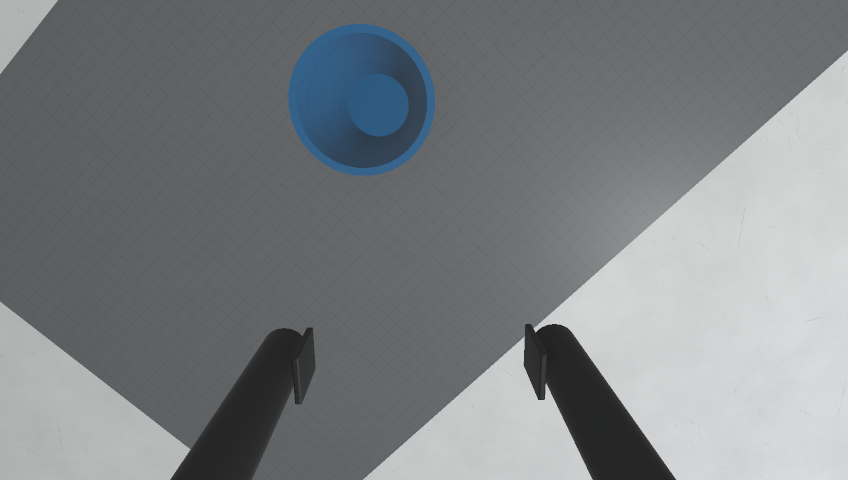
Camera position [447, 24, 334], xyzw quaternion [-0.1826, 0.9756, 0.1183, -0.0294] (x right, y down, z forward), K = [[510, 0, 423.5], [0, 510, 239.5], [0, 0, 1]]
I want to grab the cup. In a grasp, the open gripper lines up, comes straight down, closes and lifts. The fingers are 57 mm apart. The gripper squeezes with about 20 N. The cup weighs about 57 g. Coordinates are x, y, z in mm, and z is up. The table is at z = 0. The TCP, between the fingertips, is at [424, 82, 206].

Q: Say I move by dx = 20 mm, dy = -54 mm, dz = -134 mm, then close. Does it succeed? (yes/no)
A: yes

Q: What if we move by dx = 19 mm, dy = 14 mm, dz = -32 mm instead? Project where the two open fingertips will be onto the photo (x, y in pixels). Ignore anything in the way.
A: [266, 321] and [436, 319]

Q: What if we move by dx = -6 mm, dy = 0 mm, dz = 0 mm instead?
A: [333, 354] and [542, 351]

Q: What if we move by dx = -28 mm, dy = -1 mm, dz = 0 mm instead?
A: [412, 379] and [617, 376]

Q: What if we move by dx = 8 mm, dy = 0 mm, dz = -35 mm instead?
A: [313, 293] and [482, 291]

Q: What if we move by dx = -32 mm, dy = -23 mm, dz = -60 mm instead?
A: [443, 252] and [592, 250]

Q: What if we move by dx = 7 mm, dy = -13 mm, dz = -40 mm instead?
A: [329, 256] and [496, 254]

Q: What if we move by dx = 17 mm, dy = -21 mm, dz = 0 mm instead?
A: [275, 257] and [495, 254]

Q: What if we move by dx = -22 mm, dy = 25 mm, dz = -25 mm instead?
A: [366, 401] and [537, 398]
